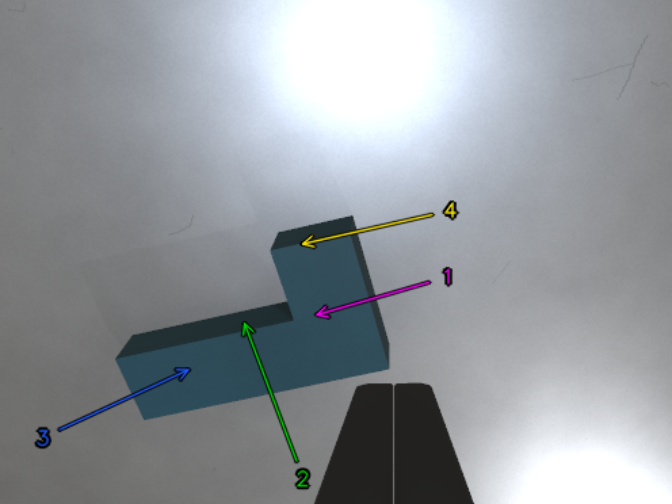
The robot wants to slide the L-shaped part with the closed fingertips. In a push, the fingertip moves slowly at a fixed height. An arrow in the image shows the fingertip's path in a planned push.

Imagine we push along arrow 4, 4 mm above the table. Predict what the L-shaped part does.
It slides, and turns counterclockwise by about 20° (seen from above).
